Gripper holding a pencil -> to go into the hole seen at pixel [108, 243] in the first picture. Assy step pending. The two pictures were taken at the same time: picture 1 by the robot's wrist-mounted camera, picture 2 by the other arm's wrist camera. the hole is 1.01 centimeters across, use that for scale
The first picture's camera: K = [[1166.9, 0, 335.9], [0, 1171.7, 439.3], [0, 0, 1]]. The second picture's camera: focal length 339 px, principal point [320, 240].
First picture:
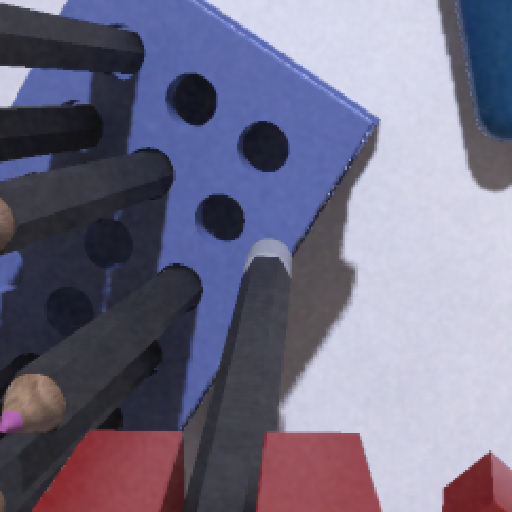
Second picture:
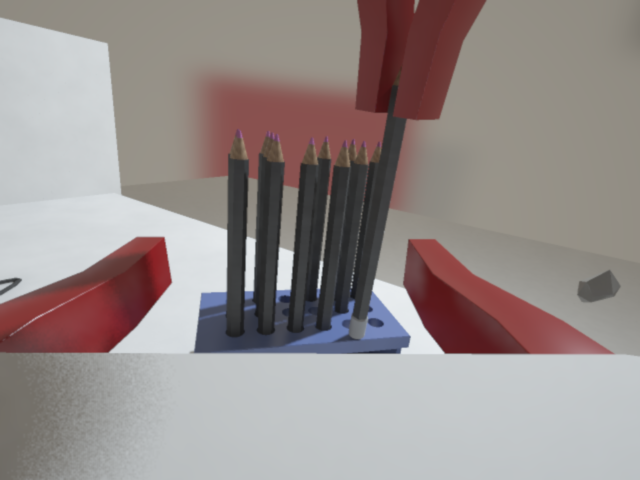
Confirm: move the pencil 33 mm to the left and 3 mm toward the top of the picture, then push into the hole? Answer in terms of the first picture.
Not yet. Swing the pencil's tail end 5 degrees to the left and 5 degrees toward the top of the picture, pivoting on its leading end. Then make that move, and push it straight in.
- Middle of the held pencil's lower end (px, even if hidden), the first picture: [269, 260]
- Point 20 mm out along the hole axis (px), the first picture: [80, 257]
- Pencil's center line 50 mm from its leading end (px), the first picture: [256, 333]
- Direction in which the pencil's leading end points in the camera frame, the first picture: [-0.01, -0.37, 0.93]
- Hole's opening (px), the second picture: [316, 311]
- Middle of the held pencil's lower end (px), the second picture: [356, 334]
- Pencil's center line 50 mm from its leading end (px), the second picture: [371, 255]
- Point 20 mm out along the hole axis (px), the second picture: [319, 281]
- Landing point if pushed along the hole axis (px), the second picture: [355, 337]
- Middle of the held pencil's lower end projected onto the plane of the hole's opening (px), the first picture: [270, 259]

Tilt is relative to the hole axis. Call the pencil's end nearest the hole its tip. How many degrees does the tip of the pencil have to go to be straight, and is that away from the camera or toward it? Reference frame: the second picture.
7°, toward the camera

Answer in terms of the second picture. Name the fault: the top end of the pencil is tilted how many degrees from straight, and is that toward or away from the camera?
7 degrees toward the camera

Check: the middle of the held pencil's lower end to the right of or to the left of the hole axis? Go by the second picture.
Right

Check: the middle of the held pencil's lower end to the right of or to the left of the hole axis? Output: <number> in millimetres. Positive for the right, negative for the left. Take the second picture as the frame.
25
